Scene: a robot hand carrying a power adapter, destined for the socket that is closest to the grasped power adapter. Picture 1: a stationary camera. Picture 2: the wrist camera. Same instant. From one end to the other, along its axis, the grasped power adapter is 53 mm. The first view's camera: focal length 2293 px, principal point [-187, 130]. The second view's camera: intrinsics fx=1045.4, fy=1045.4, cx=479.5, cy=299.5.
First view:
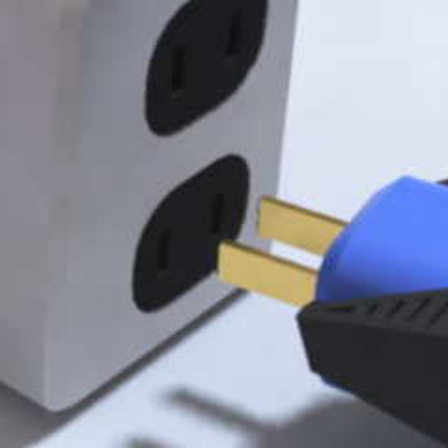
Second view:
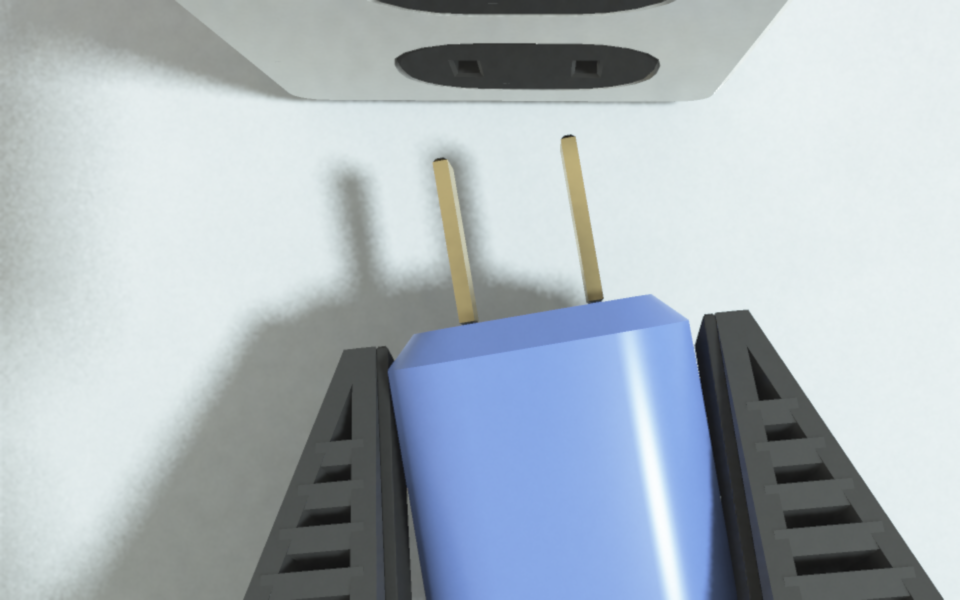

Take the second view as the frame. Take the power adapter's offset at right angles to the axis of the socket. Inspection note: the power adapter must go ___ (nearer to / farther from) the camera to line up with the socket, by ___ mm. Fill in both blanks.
Farther from, 6 mm

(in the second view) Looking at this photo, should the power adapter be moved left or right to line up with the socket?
It should be moved right.

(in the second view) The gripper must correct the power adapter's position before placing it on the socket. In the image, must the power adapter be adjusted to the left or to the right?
To the right

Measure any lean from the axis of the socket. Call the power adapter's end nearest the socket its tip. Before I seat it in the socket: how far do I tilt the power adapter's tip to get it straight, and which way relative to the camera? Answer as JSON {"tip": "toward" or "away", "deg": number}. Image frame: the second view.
{"tip": "toward", "deg": 2}

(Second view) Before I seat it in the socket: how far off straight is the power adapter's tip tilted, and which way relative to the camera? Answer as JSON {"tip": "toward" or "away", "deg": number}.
{"tip": "away", "deg": 2}

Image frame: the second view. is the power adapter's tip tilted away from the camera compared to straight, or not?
yes

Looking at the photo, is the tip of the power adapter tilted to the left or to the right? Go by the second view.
To the left.

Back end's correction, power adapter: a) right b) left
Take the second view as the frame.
b

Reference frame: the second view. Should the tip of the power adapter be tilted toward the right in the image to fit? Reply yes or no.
yes
